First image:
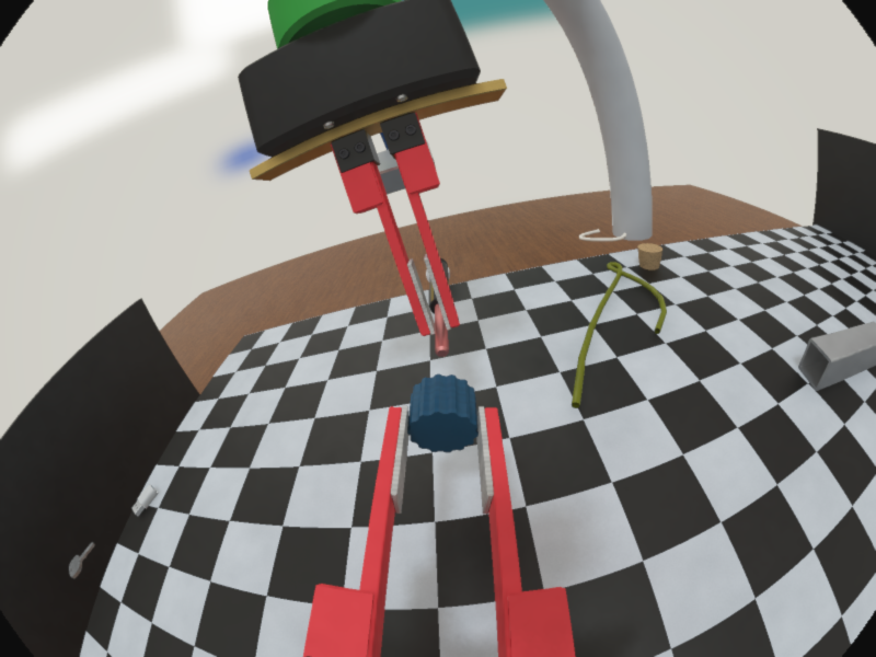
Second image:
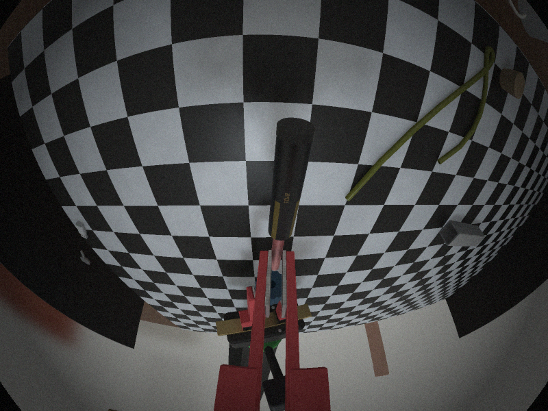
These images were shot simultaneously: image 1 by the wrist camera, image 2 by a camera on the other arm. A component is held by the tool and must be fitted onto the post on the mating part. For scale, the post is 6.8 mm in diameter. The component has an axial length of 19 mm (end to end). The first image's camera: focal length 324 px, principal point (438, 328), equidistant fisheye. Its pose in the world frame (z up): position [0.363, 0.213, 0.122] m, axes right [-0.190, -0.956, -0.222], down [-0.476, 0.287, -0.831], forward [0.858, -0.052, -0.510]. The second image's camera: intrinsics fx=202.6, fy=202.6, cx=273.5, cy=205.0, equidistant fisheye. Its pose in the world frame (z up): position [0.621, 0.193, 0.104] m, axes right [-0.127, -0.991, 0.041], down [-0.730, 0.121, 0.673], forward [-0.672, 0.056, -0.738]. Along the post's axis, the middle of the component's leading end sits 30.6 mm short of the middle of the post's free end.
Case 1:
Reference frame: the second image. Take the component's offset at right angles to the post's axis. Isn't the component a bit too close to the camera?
Yes
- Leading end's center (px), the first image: (443, 397)
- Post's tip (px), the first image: (442, 353)
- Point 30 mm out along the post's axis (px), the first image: (443, 398)
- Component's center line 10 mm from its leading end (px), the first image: (443, 415)
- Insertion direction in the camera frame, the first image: [-0.01, -0.58, 0.81]
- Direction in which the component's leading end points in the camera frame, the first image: [0.02, -0.58, 0.81]
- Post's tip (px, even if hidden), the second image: (274, 267)
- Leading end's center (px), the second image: (271, 284)
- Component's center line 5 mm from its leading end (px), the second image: (271, 286)
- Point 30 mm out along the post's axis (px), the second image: (271, 282)
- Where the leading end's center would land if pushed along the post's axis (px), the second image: (274, 268)
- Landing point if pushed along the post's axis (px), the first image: (441, 351)

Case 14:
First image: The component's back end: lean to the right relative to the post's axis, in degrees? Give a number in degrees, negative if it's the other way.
-2
